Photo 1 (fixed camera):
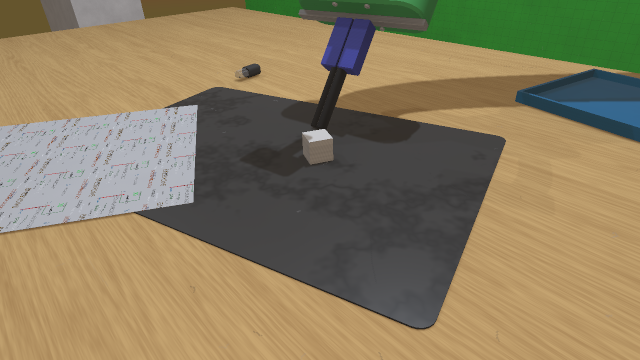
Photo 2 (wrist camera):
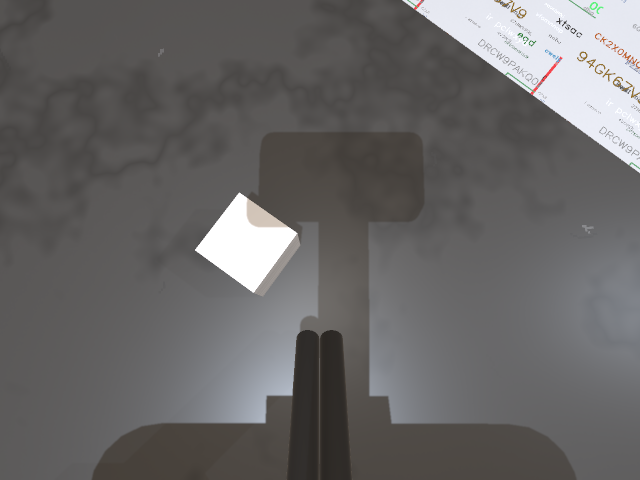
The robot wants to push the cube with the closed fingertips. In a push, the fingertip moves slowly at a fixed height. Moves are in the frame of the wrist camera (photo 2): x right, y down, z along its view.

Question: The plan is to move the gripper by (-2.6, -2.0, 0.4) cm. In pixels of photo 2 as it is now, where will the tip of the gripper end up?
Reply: (232, 276)

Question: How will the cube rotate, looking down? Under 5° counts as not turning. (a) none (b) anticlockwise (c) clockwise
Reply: c

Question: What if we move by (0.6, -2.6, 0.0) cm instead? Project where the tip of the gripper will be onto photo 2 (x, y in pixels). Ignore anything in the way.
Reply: (340, 256)

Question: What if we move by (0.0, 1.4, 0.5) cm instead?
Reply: (319, 387)

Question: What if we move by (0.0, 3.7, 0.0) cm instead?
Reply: (319, 471)

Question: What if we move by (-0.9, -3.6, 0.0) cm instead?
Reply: (287, 222)
